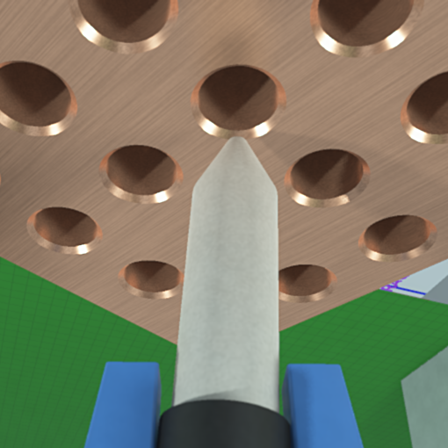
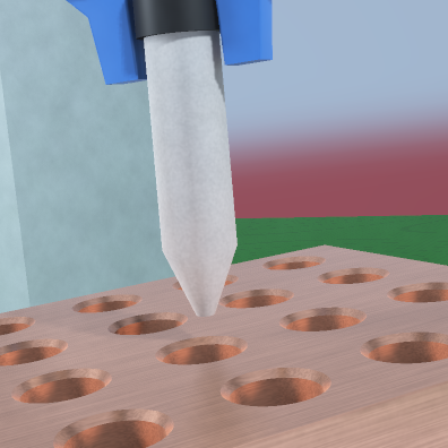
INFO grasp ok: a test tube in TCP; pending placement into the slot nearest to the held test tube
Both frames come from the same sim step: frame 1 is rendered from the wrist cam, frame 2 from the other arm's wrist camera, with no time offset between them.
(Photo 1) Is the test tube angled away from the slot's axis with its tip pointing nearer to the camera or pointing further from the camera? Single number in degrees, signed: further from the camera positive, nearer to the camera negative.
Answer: 0
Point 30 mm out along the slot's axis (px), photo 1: x=239, y=217
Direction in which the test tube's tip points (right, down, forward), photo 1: [0.07, -0.80, 0.60]
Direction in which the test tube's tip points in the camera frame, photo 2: [0.09, 1.00, 0.03]
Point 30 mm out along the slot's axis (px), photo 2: x=183, y=207

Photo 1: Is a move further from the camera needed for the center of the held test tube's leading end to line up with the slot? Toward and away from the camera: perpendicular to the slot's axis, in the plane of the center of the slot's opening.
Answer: No
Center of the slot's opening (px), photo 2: x=201, y=349
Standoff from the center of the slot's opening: 6 mm
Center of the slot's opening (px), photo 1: x=238, y=104
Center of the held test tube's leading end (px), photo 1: x=237, y=143
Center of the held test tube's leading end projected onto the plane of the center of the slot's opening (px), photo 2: x=209, y=342
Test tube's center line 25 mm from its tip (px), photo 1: x=232, y=240
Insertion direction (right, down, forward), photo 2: [0.12, 0.99, 0.02]
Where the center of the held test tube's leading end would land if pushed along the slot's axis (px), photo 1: x=237, y=123
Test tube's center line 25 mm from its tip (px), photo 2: x=195, y=198
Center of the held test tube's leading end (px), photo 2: x=205, y=314

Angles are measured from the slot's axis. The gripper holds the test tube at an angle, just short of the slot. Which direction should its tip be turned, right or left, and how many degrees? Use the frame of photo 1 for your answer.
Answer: Left, 2 degrees

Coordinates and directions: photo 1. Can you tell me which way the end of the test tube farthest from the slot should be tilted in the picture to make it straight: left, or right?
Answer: Right
